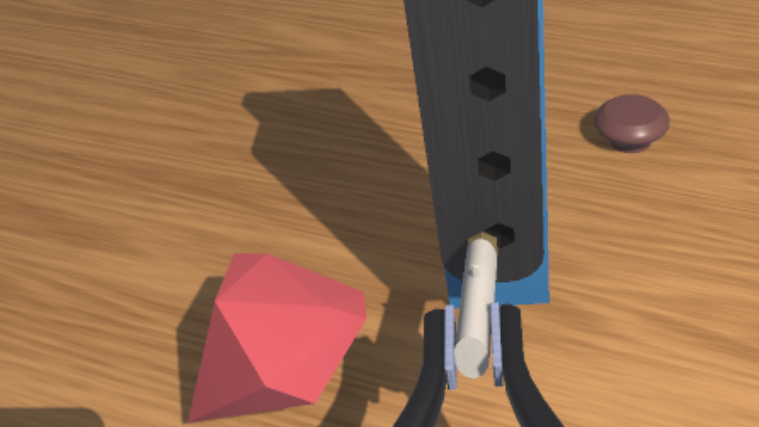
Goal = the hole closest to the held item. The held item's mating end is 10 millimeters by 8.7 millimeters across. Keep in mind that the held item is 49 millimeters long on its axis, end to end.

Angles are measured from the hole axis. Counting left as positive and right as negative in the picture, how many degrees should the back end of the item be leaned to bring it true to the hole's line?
-4°
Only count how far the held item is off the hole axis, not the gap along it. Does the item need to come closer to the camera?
Yes.
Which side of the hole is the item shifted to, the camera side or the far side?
The far side, 2.7 mm.
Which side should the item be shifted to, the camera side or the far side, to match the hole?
The camera side, 2.7 mm.
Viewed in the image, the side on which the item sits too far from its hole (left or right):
Left
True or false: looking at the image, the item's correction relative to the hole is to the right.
True
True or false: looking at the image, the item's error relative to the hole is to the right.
False
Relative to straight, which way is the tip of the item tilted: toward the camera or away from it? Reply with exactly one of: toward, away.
away
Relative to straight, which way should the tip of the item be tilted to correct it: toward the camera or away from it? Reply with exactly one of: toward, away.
toward
